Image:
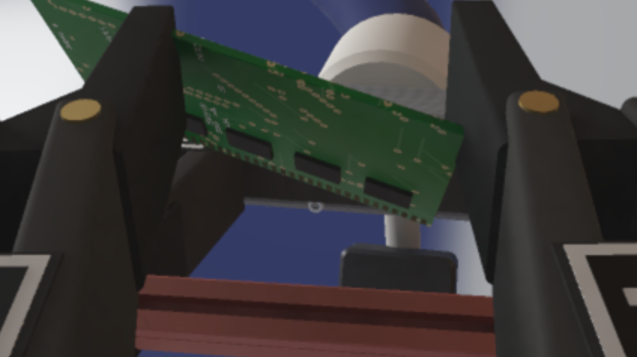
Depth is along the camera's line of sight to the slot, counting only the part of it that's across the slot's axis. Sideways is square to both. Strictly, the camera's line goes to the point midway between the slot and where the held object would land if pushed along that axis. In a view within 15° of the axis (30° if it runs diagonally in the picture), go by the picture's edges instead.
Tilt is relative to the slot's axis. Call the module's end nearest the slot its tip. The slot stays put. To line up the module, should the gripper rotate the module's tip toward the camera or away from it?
Rotate the tip 7° toward the camera.
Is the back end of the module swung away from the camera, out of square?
No
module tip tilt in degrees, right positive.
-4
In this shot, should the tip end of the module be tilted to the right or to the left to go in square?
It should be tilted to the right.
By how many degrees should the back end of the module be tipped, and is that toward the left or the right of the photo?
4°, toward the left.
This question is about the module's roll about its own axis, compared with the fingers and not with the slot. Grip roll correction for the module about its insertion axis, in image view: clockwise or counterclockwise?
counterclockwise
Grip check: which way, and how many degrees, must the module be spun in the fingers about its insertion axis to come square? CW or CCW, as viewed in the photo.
CCW 21°
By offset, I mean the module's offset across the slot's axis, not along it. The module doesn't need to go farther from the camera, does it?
No, it doesn't.
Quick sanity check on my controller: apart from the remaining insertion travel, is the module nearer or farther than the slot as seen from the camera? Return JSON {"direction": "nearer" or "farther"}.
{"direction": "farther"}
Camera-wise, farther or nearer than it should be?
Farther
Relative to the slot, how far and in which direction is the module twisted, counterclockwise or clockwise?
It's twisted 15° clockwise.
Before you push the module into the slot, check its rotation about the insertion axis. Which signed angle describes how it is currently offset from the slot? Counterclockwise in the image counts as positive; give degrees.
-15°
